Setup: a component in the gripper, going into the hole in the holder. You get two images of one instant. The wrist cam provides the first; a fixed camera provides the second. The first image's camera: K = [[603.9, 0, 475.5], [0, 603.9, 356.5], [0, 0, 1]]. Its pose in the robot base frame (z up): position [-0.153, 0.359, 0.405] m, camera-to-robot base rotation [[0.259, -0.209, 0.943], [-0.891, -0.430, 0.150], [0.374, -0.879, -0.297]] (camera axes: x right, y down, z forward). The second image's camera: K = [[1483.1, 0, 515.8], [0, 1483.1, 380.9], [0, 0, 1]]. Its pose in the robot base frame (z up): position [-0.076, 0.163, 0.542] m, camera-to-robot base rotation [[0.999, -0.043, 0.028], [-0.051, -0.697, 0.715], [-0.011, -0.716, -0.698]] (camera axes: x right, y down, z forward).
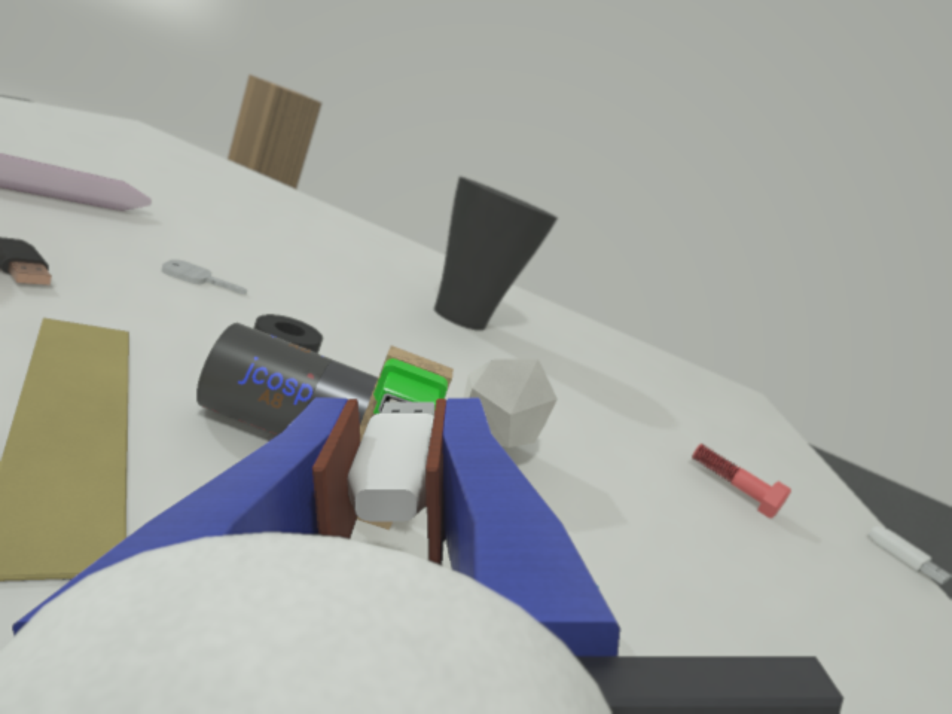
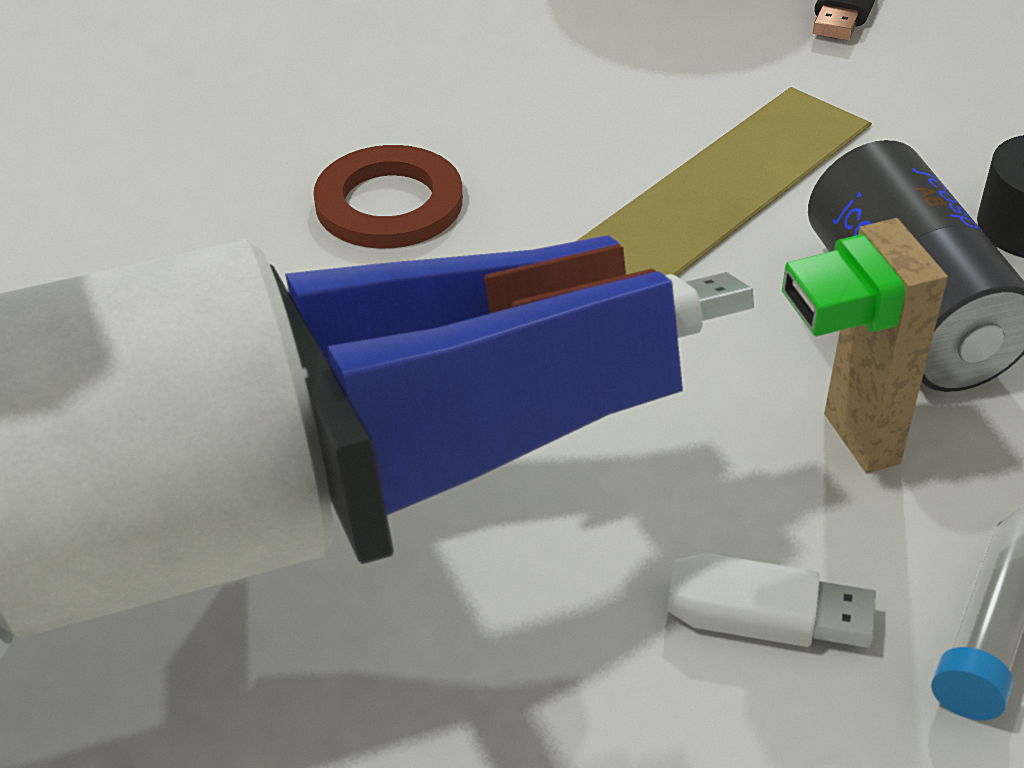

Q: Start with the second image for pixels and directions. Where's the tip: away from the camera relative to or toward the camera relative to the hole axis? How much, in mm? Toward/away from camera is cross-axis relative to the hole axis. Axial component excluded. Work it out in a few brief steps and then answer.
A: The second image: tip at (740, 289), hole at (799, 299)
The first image: tip at (409, 410), hole at (405, 411)
Let g be the gap along the axis, d the offset away from the second image's camera, and s the offset downward in the second image
s ≈ -4.9 mm
In the second image it looks 10.9 mm out along the axis: 0.91 g + 0.41 d = 10.9
In the first image it looks 1.0 mm across the axis (right is positive): -0.78 d + 0.63 s = 1.0
Solving: g = 14.3 mm, d = -5.2 mm
=> toward, 5.2 mm
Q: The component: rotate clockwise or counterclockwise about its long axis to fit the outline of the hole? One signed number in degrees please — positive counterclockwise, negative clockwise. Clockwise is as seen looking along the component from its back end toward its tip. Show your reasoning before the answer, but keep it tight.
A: Across its tip, its midline runs from (740, 279) to (741, 299)
Matched to the hole, that would run from (741, 281) to (739, 298)
So it's rolled about 22° counterclockwise
=> -22
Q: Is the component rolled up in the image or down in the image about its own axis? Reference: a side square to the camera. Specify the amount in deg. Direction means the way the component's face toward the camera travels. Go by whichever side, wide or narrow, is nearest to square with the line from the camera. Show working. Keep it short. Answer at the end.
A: Across its tip, its midline runs from (740, 279) to (741, 299)
Square to the camera, that would run from (738, 278) to (743, 300)
So it's rolled about 22° down in the image
=> down, 22°
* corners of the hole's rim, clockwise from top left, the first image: (386, 394), (430, 411), (424, 427), (380, 411)
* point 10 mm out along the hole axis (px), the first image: (401, 427)
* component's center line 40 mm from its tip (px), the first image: (387, 498)
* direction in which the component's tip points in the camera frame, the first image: [0.00, -0.32, 0.95]
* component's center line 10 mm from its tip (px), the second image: (695, 300)
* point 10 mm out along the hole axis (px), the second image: (756, 310)
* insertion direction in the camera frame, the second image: [0.94, -0.24, 0.23]
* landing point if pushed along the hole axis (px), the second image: (804, 274)
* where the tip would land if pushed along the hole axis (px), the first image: (415, 388)
